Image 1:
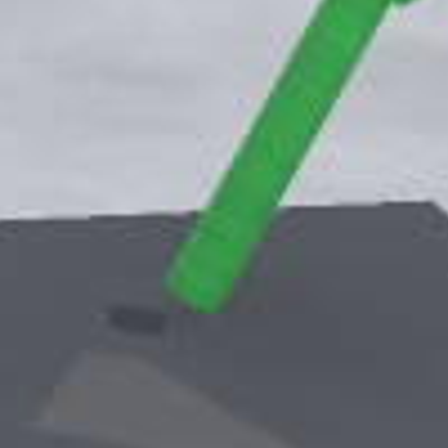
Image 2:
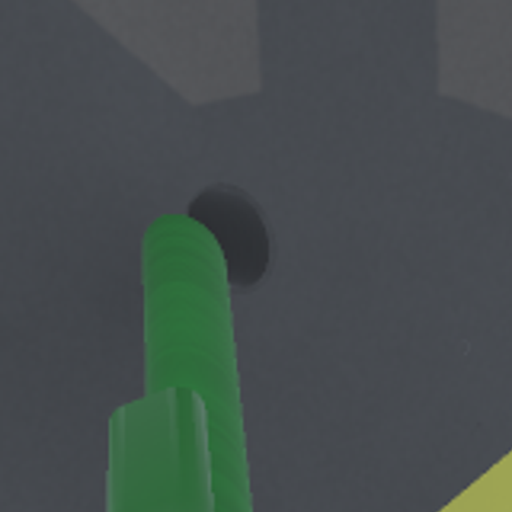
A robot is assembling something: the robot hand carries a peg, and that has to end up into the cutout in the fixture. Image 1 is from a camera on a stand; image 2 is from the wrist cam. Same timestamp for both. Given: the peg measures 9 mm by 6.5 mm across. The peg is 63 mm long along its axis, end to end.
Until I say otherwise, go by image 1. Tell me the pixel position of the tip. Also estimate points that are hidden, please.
(189, 299)
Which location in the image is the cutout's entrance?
(138, 317)
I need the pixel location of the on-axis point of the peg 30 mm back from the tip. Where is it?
(318, 69)
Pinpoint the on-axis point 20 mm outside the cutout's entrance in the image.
(150, 152)
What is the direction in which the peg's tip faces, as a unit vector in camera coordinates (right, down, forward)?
[-0.48, 0.86, 0.16]
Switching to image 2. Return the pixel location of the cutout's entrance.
(230, 239)
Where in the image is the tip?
(184, 259)
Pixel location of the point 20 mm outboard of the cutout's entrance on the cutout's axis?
(334, 259)
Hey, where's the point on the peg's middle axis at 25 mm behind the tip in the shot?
(192, 383)
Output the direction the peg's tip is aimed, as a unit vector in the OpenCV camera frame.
[0.00, -0.46, 0.89]
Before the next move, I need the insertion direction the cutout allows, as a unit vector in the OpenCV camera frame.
[-0.37, -0.18, 0.91]
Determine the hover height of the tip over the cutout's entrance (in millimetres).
3 mm
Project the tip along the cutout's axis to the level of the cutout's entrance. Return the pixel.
(171, 256)
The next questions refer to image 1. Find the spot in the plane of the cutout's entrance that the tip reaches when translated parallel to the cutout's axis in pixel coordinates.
(188, 322)
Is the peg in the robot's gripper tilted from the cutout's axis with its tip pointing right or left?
left
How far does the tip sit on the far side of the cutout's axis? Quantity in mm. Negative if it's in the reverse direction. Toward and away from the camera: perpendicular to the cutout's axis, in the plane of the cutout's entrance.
0
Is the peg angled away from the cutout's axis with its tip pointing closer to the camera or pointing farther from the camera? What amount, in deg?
closer, 12°
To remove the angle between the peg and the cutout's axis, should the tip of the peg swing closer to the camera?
no
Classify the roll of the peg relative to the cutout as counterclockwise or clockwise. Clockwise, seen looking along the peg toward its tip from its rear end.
clockwise
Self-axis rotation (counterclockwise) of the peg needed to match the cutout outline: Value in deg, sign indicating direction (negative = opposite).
3
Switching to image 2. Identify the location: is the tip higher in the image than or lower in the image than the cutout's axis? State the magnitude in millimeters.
lower, 3 mm
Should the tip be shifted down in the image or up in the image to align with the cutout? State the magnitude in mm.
up, 3 mm
